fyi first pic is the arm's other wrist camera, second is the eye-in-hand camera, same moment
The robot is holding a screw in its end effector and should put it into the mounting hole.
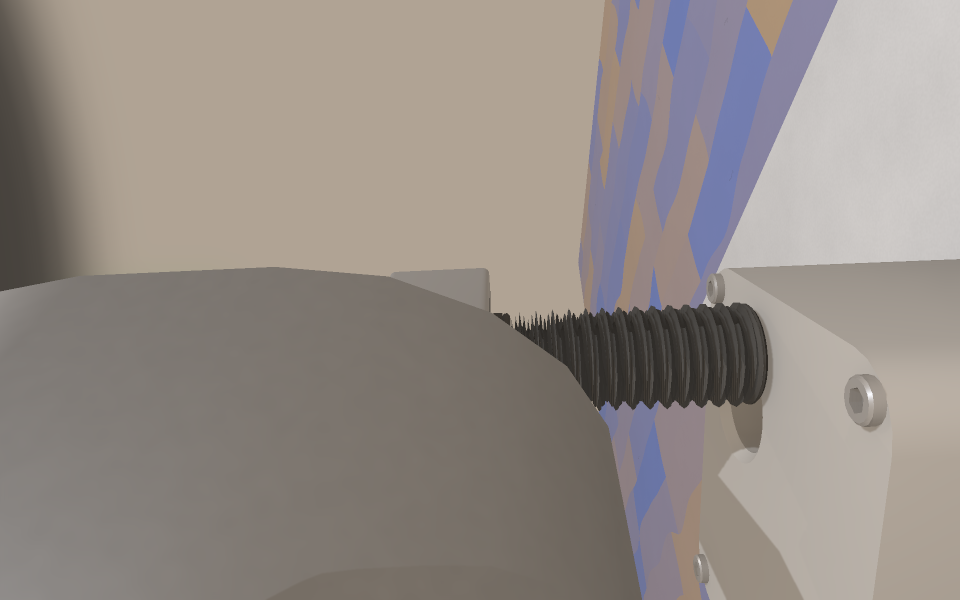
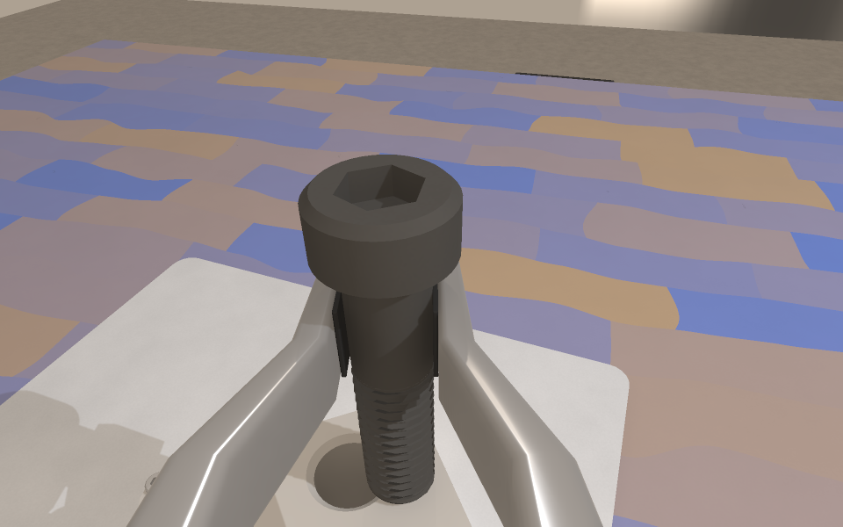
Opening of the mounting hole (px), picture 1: (738, 400)
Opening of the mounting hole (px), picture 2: (350, 469)
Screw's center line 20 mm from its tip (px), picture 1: (643, 357)
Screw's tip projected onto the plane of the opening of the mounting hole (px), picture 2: (400, 476)
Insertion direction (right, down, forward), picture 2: [0.01, 0.80, 0.60]
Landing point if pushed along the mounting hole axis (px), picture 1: (755, 353)
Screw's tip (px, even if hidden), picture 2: (400, 473)
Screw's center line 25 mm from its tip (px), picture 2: (396, 417)
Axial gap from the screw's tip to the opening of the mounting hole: 0.0012 m
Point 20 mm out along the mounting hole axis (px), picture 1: (640, 403)

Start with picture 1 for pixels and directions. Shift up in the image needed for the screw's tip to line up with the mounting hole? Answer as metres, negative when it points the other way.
-0.0092

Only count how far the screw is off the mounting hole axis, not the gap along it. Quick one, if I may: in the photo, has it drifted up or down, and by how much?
Up, 9.2 mm

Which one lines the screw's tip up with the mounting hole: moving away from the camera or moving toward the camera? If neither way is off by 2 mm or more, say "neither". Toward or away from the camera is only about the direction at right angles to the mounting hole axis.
Away

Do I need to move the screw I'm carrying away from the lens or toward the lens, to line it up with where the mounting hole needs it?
I need to move it away from the lens.

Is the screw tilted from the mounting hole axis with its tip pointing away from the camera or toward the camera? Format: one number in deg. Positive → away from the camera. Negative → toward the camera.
-1
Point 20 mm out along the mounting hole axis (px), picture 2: (343, 426)
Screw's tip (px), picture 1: (749, 353)
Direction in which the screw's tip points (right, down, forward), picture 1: [1.00, -0.04, -0.05]
